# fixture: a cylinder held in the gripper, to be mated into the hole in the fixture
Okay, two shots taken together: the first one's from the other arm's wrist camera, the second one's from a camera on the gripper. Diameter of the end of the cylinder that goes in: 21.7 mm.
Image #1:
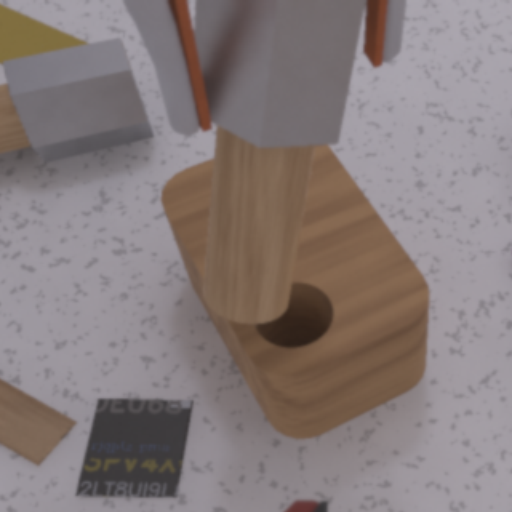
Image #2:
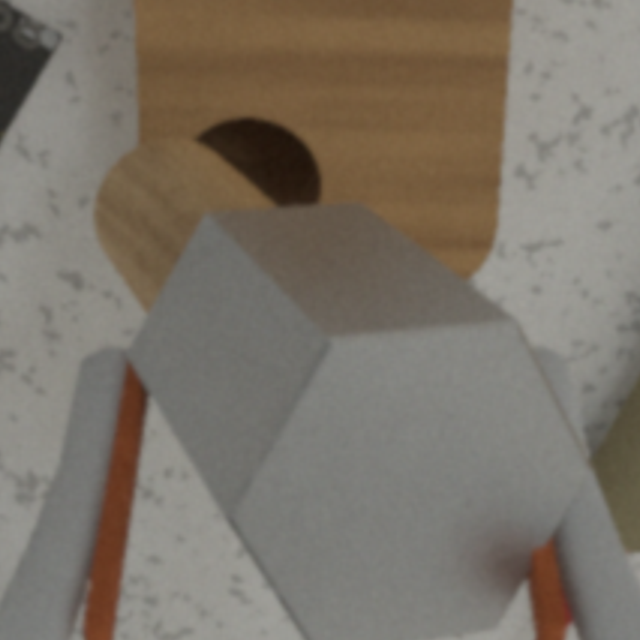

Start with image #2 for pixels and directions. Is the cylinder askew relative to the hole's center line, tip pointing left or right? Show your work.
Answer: Tip at (168, 211)
50 mm back along its center line: (273, 329)
If it were straight, that would be at (127, 388)
The difference has a component of 133.5 px right
At about 8.79 px/mm, that's 133.5 / 8.79 = 15.2 mm
Its rear end leans asin(15.2 / 50) = 18° that way, so its tip points left
Final answer: left

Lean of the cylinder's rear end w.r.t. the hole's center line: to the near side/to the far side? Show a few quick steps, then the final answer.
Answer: Tip at (168, 211)
50 mm back along its center line: (273, 329)
If it were straight, that would be at (127, 388)
The difference has a component of 68.0 px to the near side
At about 7.69 px/mm, that's 68.0 / 7.69 = 8.8 mm
Its rear end leans asin(8.8 / 50) = 10° that way, so its tip points to the far side
Final answer: near side
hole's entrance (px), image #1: (293, 314)
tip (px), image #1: (246, 296)
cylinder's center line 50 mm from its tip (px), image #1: (268, 120)
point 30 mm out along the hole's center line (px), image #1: (279, 244)
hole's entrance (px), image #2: (248, 185)
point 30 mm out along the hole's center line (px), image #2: (238, 272)
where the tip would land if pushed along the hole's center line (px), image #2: (176, 174)
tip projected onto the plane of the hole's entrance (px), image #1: (254, 326)
